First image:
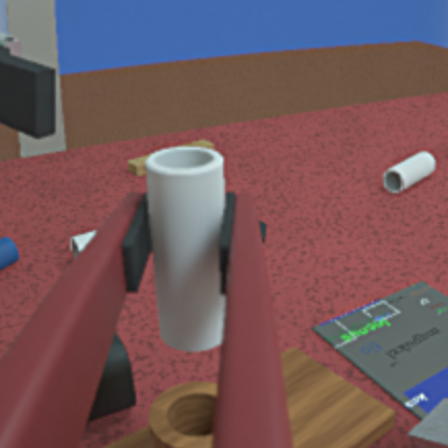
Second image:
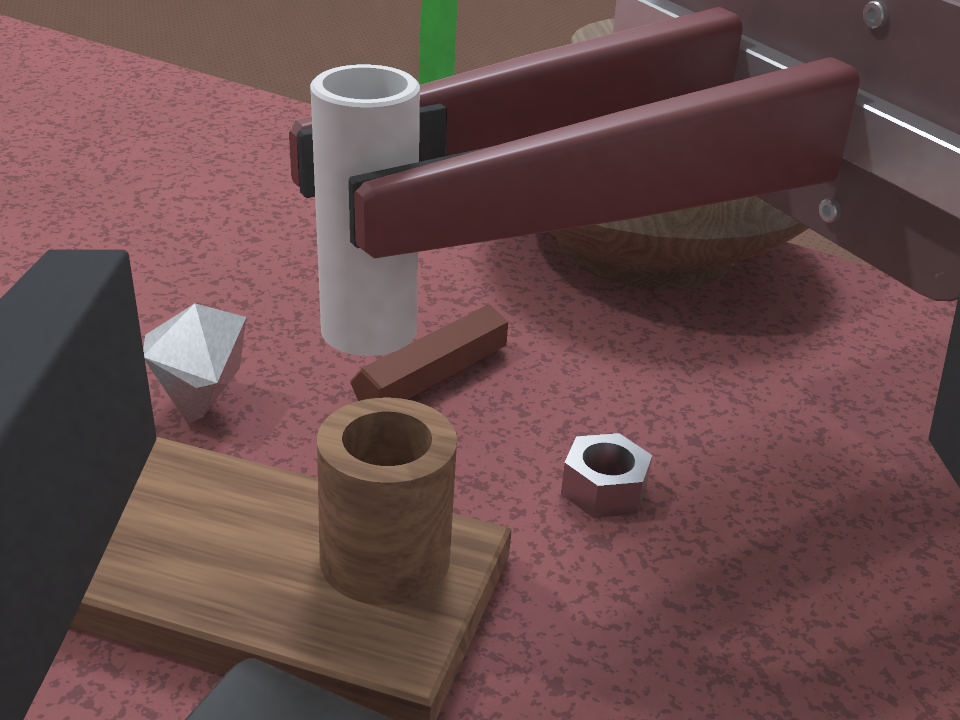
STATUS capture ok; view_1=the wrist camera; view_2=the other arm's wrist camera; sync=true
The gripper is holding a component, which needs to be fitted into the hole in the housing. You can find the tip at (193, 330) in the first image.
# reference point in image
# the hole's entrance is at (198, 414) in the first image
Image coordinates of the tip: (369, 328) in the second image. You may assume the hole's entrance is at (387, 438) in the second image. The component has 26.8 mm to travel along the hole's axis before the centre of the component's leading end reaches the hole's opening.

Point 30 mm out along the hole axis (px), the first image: (192, 331)
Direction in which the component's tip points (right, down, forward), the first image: [0.00, 0.95, 0.32]
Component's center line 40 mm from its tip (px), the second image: (365, 126)
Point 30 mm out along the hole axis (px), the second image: (389, 308)
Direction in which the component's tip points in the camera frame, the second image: [-0.04, 0.82, 0.57]
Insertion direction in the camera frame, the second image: [-0.06, 0.83, 0.55]
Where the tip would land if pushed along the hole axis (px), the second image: (368, 444)
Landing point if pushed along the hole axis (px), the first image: (198, 403)
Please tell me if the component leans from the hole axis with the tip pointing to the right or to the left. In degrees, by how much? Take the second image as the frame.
Right, 1 deg
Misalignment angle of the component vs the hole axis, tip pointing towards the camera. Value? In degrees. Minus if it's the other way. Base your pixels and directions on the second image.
-1
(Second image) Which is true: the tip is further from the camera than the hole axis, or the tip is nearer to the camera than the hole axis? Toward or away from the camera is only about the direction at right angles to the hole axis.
Nearer
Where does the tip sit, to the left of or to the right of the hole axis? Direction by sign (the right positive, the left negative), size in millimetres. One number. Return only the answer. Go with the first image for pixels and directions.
+0.4
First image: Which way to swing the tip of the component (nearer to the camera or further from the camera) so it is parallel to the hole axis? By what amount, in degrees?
Further, 1 deg
